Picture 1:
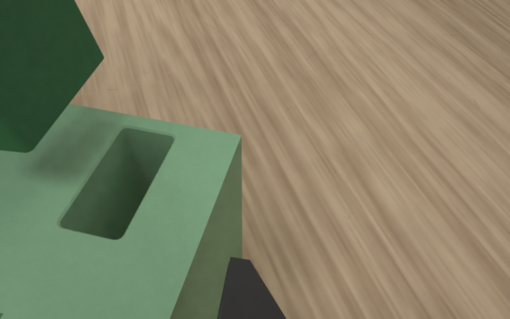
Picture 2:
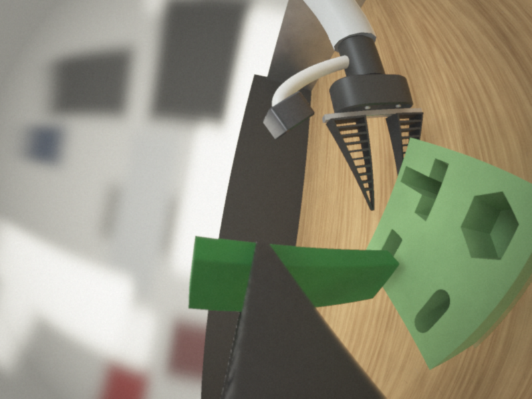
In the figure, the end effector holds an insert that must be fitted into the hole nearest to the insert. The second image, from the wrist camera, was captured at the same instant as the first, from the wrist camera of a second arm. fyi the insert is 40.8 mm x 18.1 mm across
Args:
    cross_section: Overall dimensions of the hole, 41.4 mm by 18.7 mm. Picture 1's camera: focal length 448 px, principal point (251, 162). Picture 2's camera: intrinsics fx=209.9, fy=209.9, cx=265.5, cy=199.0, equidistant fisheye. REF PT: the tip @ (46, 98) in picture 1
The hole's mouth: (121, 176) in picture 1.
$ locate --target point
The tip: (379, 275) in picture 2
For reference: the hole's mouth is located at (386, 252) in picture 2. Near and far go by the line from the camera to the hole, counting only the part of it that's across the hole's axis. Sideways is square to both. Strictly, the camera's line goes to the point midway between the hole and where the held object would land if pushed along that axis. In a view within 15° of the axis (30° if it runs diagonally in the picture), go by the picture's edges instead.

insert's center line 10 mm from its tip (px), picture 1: (27, 70)
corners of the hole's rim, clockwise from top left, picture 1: (122, 125), (176, 135), (119, 240), (56, 225)
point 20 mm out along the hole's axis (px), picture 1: (106, 126)
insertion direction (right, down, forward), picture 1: [-0.01, 0.68, 0.73]
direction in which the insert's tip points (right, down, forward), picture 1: [0.19, 0.66, 0.73]
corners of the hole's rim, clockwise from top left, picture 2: (391, 228), (402, 239), (381, 276), (373, 263)
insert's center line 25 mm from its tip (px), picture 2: (359, 277)
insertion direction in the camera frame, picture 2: [0.98, 0.18, 0.13]
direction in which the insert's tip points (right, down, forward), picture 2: [0.93, 0.16, 0.33]
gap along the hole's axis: 18.6 mm
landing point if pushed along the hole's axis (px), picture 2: (395, 275)
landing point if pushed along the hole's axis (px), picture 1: (65, 144)

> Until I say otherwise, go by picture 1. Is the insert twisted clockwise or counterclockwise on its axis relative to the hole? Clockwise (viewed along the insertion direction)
clockwise

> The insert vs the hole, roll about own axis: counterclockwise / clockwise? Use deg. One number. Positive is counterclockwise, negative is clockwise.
-2

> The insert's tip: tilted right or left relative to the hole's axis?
right

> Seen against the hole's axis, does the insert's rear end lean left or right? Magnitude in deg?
11° left

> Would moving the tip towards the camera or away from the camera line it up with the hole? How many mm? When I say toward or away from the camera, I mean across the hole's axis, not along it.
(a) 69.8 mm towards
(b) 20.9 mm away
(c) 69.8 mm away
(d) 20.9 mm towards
d
